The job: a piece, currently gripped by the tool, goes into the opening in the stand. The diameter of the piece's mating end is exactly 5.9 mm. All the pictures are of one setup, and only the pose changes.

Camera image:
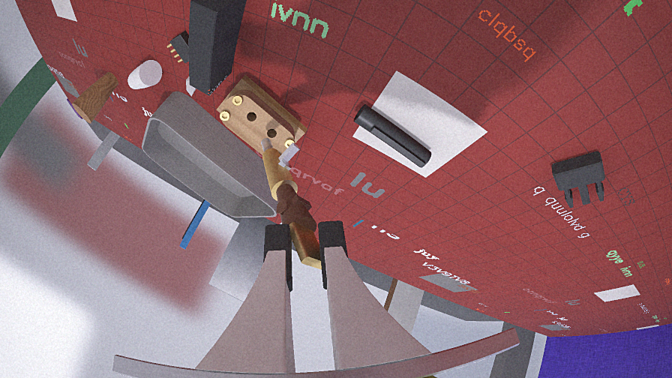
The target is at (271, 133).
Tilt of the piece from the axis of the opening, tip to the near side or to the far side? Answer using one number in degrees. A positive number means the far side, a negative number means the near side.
-4.5

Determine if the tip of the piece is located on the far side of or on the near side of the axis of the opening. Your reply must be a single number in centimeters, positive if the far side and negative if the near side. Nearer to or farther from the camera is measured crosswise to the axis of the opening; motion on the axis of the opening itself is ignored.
0.25

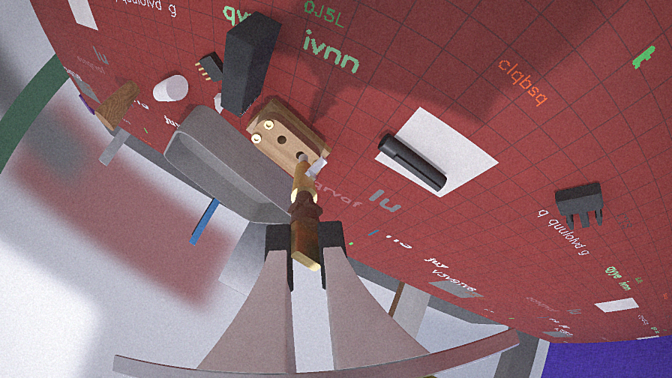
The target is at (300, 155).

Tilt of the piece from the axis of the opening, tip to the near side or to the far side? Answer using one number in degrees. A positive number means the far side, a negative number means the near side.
2.1

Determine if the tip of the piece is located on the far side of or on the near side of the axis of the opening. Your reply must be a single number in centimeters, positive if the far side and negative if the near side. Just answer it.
-0.40

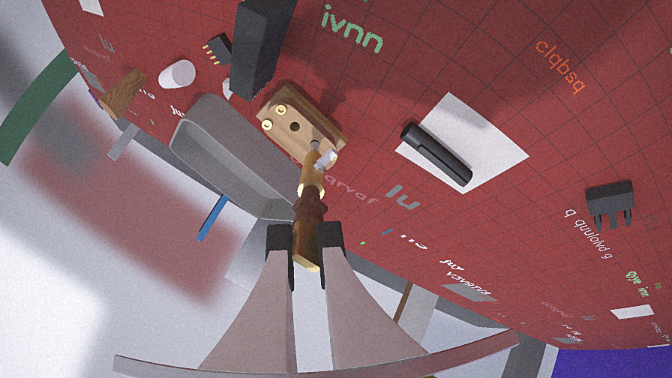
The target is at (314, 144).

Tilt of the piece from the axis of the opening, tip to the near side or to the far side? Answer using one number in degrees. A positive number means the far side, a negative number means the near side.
-4.0

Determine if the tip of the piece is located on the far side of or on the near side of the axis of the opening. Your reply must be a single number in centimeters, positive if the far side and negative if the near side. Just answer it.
0.00

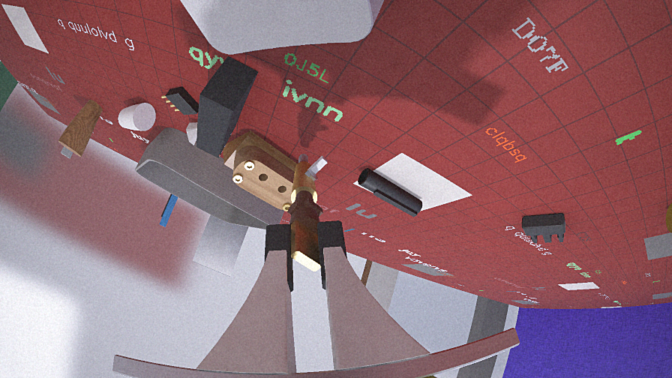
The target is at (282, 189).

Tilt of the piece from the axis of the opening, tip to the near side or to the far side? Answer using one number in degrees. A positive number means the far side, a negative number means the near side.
11.1

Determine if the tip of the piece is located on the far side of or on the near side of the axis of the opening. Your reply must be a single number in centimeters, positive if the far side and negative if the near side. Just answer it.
-2.35

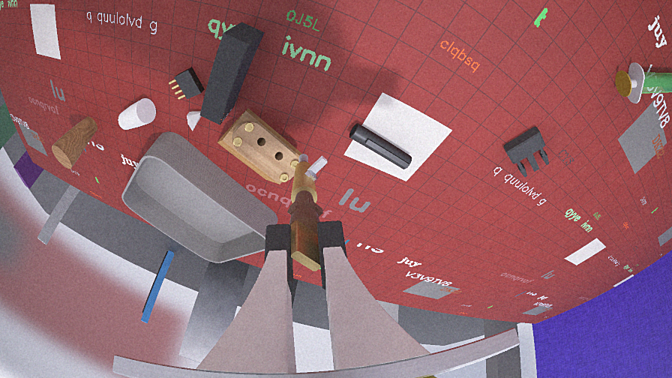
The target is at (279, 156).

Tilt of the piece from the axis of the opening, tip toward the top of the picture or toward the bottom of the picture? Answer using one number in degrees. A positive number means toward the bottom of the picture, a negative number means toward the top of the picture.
-10.4

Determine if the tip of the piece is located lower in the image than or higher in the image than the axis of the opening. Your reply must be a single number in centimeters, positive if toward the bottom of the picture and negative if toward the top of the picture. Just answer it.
-0.31

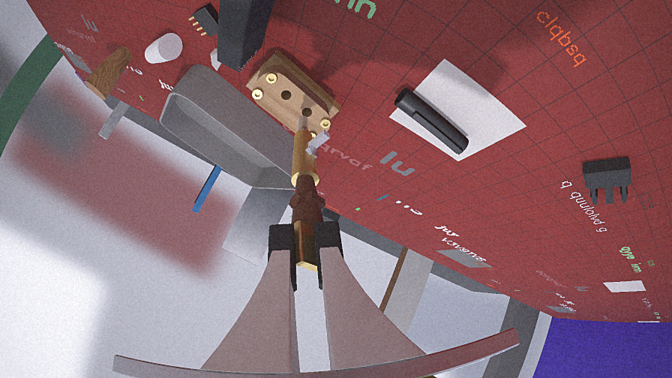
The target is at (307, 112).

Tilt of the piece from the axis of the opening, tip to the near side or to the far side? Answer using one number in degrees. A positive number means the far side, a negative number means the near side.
-9.9

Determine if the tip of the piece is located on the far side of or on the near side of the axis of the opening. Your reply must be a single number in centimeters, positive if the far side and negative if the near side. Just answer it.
0.11

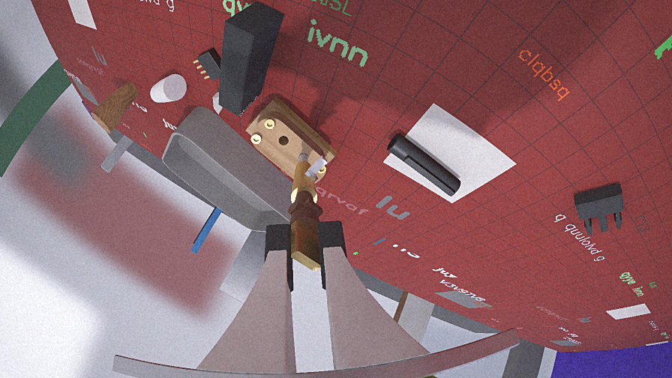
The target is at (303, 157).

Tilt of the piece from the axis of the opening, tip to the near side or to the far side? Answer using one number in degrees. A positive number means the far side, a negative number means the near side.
0.0

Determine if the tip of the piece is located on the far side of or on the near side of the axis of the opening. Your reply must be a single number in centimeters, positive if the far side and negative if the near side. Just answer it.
0.00

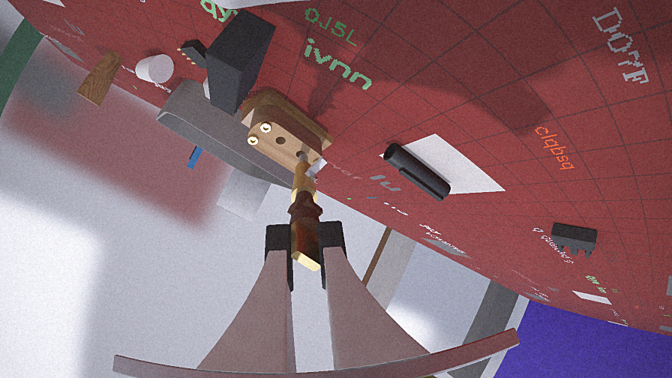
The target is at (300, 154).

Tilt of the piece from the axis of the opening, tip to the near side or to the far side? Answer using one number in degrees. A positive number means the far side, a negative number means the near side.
20.1
